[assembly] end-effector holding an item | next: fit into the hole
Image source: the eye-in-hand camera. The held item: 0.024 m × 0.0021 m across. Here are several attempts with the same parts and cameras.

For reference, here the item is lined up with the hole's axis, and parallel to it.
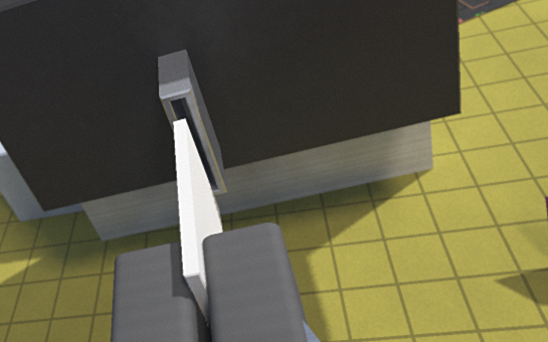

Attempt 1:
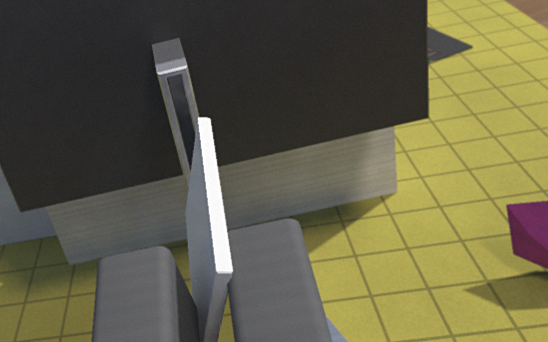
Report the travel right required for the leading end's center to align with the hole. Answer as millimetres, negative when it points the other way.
-0.2

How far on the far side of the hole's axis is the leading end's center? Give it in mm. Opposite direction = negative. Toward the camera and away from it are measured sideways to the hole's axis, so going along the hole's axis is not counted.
2.8

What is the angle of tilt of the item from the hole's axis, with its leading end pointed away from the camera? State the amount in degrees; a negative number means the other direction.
-7

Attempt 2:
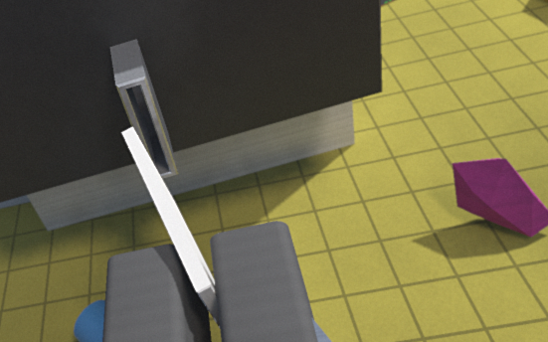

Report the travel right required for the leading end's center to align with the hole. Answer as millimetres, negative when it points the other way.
1.3

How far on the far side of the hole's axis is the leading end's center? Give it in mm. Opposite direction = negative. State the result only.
-2.3

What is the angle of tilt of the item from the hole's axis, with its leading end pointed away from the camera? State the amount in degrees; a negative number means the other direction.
-4

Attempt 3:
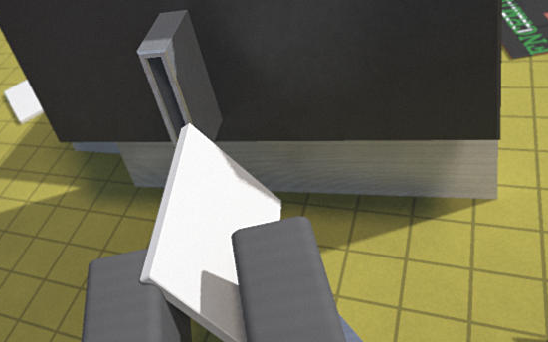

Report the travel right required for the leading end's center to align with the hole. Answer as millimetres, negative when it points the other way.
-13.8

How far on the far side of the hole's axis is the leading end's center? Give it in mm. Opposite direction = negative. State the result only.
2.3

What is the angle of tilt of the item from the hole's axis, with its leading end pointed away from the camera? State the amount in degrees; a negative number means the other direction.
3

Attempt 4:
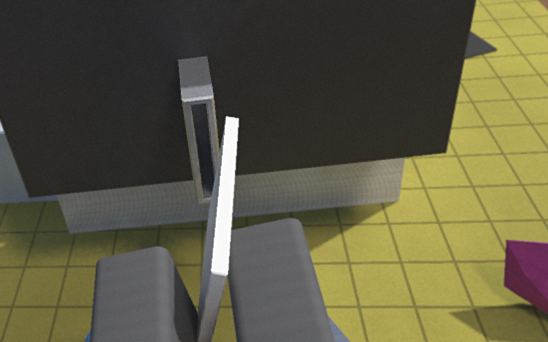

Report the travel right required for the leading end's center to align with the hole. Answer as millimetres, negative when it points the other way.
-3.1

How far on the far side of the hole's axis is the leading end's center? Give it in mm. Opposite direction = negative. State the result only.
-2.1
